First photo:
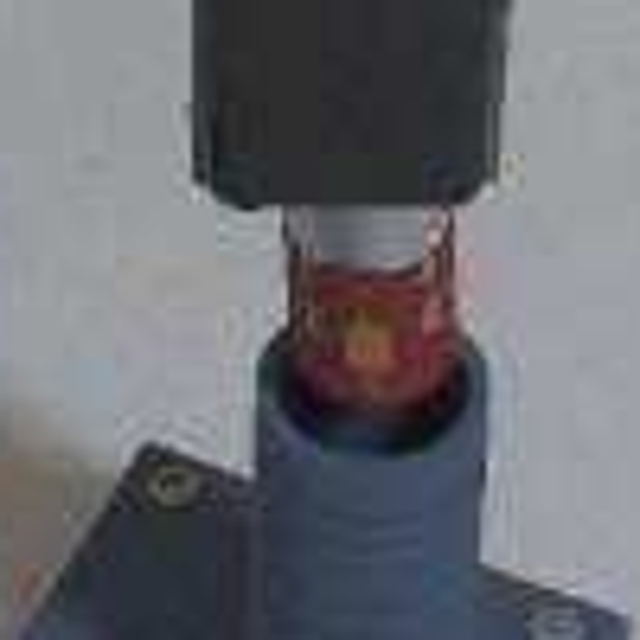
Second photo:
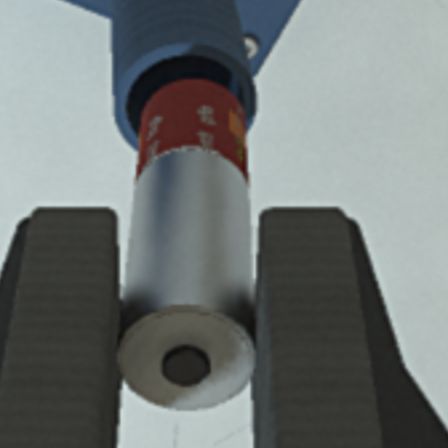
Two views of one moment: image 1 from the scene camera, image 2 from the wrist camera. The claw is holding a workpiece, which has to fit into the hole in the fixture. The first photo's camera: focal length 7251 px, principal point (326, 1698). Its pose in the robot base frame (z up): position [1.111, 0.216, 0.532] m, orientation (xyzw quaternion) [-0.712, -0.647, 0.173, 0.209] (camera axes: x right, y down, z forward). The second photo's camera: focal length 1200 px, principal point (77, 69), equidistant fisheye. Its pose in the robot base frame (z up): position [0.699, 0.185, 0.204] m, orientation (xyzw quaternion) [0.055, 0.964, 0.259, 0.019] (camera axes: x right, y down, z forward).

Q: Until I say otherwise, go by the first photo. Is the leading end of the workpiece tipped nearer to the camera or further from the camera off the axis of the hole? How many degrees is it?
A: 5 deg further
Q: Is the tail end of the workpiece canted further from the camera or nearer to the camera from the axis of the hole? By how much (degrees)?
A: 5 deg nearer
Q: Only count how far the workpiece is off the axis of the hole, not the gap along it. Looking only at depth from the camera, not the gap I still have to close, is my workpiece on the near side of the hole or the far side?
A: It's on the far side.
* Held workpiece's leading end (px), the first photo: (375, 340)
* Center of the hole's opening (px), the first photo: (372, 384)
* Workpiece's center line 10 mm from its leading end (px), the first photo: (370, 267)
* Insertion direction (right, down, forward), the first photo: [-0.02, 0.52, 0.85]
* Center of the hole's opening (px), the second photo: (185, 106)
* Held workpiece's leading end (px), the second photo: (193, 124)
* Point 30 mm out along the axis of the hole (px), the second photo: (202, 239)
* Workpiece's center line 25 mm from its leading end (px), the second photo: (190, 226)
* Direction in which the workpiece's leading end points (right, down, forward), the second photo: [0.10, -0.44, 0.89]
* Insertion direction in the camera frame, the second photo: [0.01, -0.50, 0.86]
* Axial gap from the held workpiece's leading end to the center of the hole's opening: 5 mm
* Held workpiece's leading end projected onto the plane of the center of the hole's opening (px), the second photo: (191, 106)
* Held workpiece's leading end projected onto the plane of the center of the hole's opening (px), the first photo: (373, 377)
